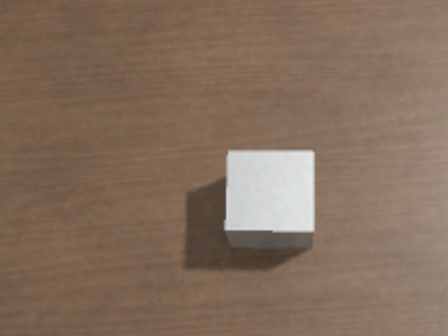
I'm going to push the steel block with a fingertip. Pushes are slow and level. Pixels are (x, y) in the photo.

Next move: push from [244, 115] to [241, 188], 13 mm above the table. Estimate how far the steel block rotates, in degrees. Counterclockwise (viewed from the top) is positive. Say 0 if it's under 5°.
22
